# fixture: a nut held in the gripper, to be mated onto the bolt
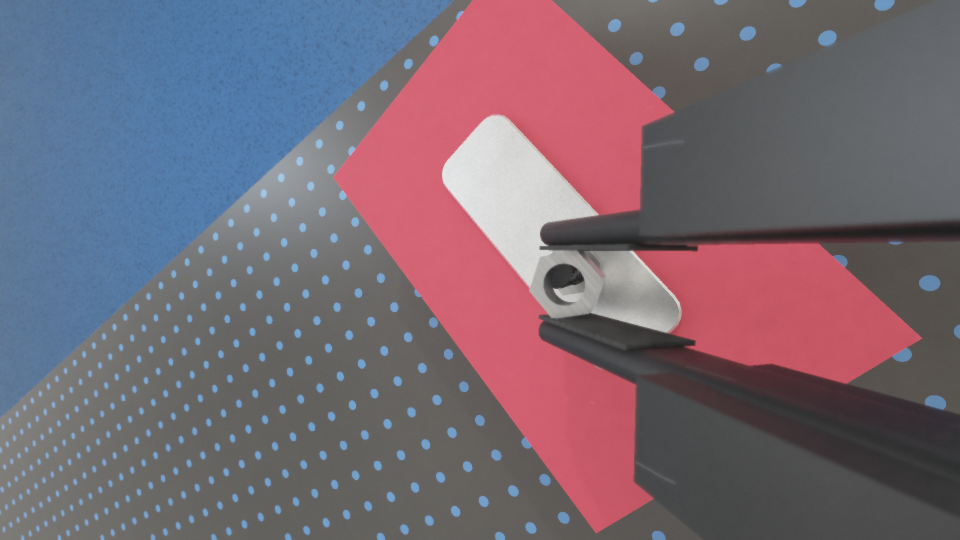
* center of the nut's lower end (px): (571, 282)
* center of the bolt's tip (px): (554, 271)
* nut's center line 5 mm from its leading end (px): (567, 283)
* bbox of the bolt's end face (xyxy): [538, 254, 572, 288]
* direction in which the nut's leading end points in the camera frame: [0.40, -0.02, 0.91]
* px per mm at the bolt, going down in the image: 3.6
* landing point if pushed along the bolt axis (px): (572, 282)
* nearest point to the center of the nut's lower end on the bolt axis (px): (553, 271)
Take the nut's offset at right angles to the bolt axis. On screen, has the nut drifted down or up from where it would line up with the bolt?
Down
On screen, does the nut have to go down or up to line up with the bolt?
Up
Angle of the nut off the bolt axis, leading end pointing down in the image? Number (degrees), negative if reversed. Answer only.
0
